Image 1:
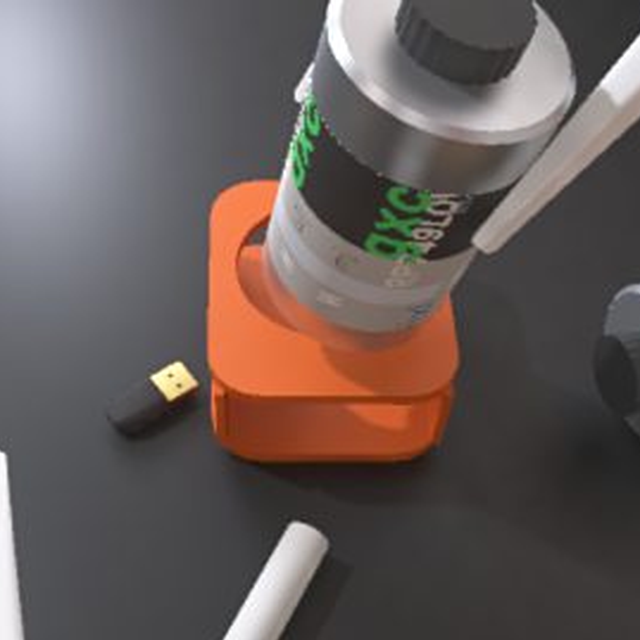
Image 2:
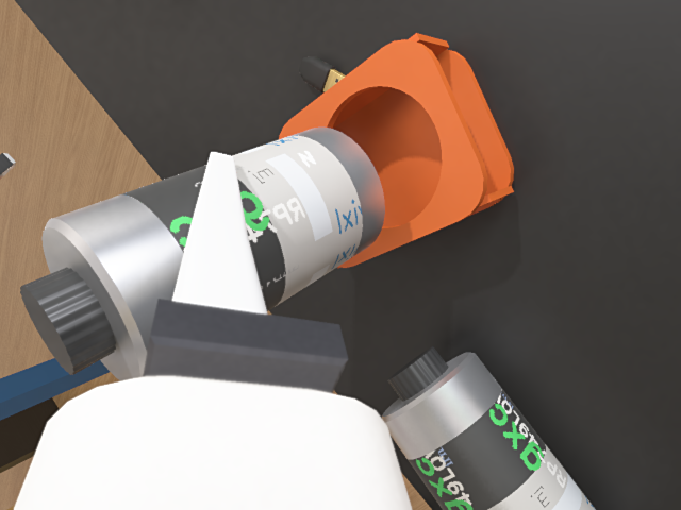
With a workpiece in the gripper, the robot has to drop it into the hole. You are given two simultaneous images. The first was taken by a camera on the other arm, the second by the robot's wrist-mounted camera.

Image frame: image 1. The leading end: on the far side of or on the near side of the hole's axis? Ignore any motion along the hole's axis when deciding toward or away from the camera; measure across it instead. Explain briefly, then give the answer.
Image 1: leading end at (352, 272), hole at (328, 265)
Image 2: leading end at (335, 191), hole at (376, 159)
Let g be the gap along the axis, d the offset away from image 1's camera, and s the offset to the right in image 1
s ≈ 7.6 mm
In image 1 it looks -1.6 mm out along the axis: 0.67 g + 0.74 d - 0.01 s = -1.6
In image 2 it looks 19.4 mm out along the axis: 0.53 g - 0.83 d - 0.17 s = 19.4
Solving: g = 14.8 mm, d = -15.5 mm
So: Near side

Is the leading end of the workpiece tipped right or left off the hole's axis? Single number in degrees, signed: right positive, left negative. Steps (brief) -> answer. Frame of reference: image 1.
Leading end at (352, 272)
50 mm back along its center line: (392, 182)
If it were straight, that would be at (366, 152)
The difference has a component of 28.9 px right
At about 3.78 px/mm, that's 28.9 / 3.78 = 7.6 mm
Its back end leans asin(7.6 / 50) = 9° that way, so its leading end points left
So: -9

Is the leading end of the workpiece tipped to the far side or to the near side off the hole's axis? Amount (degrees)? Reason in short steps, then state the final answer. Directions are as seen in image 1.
If it were straight, the workpiece would be seen about 42° from end-on
It's seen about 32° from end-on
Its back end leans 42 - 32 = 10° to the near side, so its leading end points to the far side
So: 10° to the far side
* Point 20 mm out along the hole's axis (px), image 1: (332, 223)
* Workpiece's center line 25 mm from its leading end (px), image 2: (294, 211)
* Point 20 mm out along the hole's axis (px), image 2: (351, 163)
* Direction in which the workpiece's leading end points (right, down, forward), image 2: [0.66, -0.41, 0.63]
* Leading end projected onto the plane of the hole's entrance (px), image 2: (354, 186)
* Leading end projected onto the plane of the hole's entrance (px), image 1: (348, 303)
